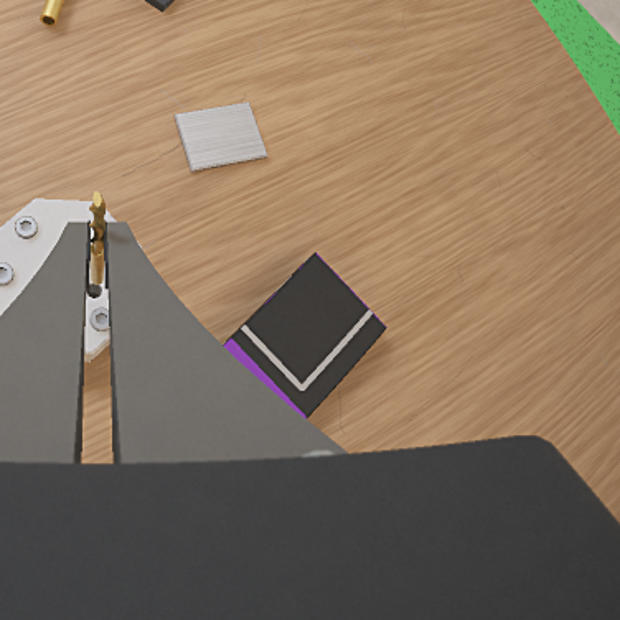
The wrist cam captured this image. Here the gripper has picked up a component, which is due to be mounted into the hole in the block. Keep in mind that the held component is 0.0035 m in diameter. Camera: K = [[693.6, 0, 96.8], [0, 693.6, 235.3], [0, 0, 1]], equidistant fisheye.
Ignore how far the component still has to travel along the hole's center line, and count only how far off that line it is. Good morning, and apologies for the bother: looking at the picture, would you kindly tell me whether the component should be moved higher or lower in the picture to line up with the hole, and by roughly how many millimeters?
Higher, by 2.8 mm
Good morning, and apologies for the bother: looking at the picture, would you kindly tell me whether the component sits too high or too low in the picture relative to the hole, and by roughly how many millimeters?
Too low, by 2.8 mm
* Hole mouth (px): (94, 290)
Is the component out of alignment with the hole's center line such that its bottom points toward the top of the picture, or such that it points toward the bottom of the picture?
Down
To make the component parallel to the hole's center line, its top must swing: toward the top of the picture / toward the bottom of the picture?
Down
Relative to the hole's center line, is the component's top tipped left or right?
Left
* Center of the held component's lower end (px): (97, 278)
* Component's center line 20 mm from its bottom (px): (97, 251)
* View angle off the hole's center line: 14°
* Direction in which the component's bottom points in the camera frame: [0.00, 0.37, 0.93]
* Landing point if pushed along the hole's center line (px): (92, 299)
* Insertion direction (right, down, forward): [-0.06, 0.31, 0.95]
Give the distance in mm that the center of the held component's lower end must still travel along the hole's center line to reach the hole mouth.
Unclear when looking along the axis: about 7 to 29 mm. A look from the side would help.
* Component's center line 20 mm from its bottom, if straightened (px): (102, 257)
